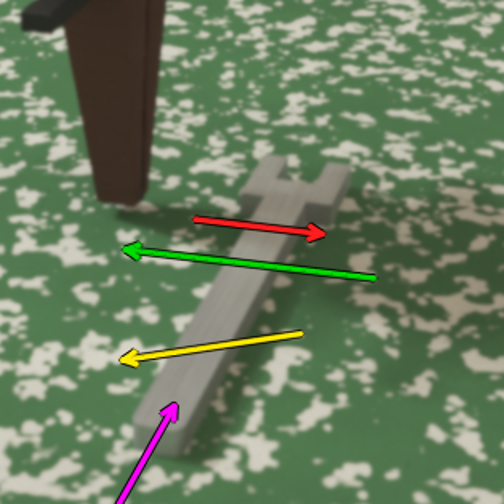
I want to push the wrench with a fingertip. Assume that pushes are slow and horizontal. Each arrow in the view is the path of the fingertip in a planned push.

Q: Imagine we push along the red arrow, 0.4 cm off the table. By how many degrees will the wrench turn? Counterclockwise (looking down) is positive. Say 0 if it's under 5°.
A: -18
